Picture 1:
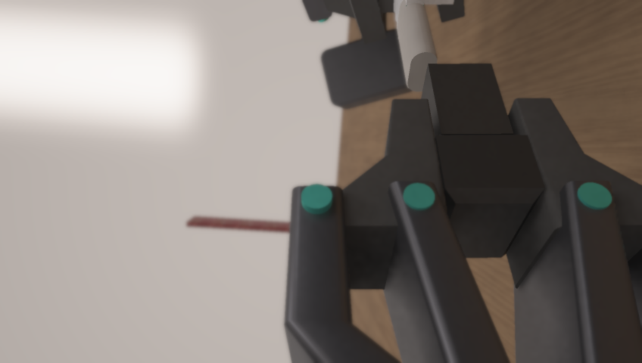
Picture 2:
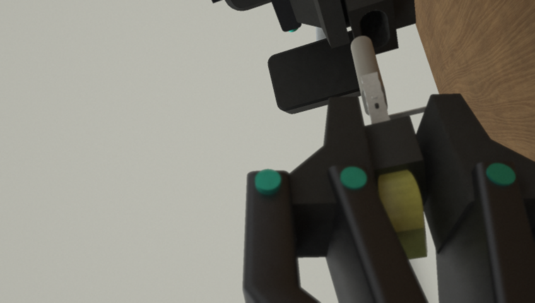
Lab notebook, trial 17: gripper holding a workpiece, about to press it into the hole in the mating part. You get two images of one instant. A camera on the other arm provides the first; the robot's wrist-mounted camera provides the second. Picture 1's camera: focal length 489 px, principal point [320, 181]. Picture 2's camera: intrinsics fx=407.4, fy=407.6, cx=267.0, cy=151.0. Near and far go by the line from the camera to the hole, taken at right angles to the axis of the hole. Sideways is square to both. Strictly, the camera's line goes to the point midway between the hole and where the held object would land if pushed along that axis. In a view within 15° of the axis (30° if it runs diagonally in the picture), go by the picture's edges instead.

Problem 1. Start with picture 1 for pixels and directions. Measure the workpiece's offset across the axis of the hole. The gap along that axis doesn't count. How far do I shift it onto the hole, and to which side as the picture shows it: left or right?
4.9 mm to the right
